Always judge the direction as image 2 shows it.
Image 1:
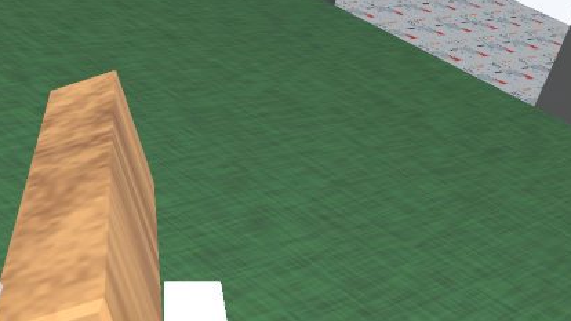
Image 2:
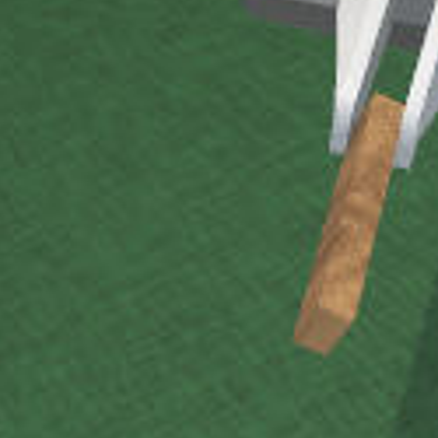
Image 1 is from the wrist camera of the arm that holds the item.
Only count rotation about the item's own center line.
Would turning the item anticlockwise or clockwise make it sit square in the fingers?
anticlockwise
